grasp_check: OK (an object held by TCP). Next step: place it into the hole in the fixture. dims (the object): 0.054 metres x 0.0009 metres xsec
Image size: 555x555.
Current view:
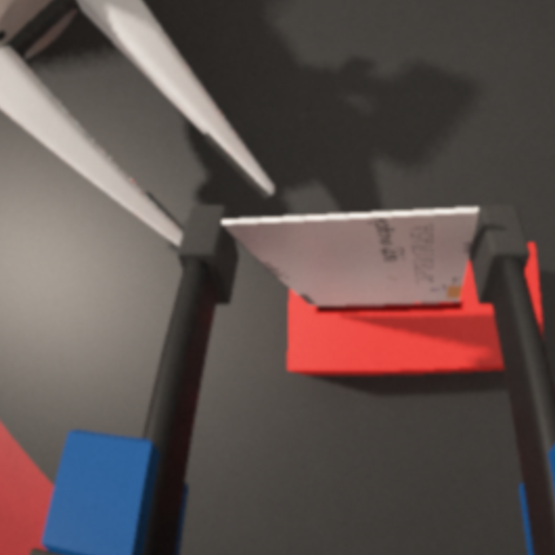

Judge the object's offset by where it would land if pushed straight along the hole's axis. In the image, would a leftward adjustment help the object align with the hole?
No
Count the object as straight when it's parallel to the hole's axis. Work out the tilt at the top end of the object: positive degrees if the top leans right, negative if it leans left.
-5°
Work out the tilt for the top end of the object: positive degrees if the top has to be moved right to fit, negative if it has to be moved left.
+5°
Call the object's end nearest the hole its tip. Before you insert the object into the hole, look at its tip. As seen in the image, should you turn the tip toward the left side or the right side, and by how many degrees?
The left side, 5 degrees
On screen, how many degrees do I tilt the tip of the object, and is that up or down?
2°, up
